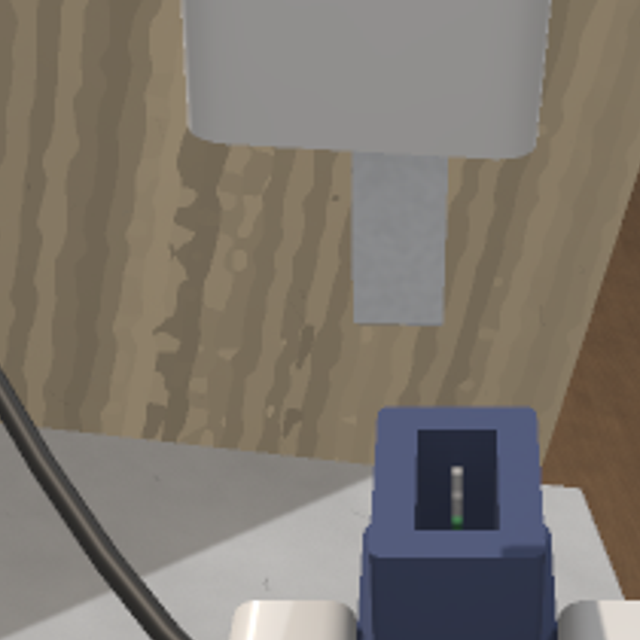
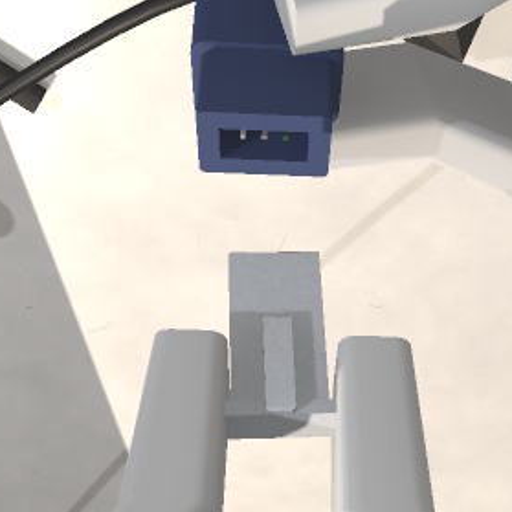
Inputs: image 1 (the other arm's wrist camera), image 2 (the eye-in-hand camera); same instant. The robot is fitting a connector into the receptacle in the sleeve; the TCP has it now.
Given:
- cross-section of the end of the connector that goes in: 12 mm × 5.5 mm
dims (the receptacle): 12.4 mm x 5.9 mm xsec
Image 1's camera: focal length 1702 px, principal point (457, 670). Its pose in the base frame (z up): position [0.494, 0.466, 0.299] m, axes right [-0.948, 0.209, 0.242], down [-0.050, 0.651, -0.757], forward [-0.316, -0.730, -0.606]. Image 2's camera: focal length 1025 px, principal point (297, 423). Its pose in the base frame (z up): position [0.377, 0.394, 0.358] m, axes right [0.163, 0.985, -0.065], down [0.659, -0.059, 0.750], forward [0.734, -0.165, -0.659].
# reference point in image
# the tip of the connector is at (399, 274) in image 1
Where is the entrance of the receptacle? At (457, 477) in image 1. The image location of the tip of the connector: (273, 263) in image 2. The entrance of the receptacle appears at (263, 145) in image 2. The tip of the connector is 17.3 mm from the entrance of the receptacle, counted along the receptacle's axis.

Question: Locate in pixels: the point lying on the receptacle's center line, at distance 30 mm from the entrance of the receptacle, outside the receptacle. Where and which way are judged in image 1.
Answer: (457, 65)
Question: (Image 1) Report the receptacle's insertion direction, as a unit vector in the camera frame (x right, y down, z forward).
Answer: [0.00, 0.75, 0.67]
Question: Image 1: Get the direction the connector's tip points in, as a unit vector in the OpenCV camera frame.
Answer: [-0.03, 0.70, 0.71]
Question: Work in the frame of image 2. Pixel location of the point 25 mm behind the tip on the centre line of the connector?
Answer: (280, 426)
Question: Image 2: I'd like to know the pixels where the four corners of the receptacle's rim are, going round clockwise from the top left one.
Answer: (218, 128), (309, 132), (307, 162), (220, 158)
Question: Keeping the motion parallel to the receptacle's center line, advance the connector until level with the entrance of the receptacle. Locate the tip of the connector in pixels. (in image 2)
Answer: (277, 164)
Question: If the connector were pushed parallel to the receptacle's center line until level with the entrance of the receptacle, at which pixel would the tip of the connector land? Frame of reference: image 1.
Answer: (405, 494)
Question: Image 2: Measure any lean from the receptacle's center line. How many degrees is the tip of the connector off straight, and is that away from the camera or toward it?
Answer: 2.0°, away from the camera
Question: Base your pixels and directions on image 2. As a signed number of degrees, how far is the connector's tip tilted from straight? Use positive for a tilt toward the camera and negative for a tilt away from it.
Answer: -2.0°
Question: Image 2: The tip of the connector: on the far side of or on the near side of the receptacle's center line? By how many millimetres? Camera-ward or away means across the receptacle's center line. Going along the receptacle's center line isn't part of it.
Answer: Far side, 4 mm
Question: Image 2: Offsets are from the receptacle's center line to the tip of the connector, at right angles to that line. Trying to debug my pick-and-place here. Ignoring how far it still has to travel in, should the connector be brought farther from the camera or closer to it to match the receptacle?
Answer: Closer
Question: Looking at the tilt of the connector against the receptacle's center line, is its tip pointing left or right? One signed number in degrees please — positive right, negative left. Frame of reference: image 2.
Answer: -3.8
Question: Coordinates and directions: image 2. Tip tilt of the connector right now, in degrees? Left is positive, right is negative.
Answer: +3.8°
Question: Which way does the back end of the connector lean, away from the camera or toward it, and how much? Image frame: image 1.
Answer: Toward the camera, 3.9 degrees.
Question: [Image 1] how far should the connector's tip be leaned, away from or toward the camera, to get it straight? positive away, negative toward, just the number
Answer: -3.9°
